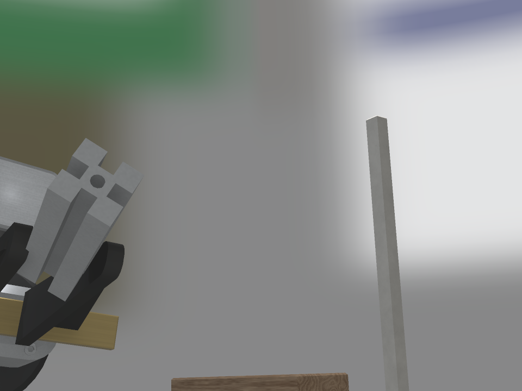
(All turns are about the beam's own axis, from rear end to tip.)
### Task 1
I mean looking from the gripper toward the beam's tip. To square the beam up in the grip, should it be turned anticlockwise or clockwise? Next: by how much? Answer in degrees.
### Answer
24 degrees clockwise
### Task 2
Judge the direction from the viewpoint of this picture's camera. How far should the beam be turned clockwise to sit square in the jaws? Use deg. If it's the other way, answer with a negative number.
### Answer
-24
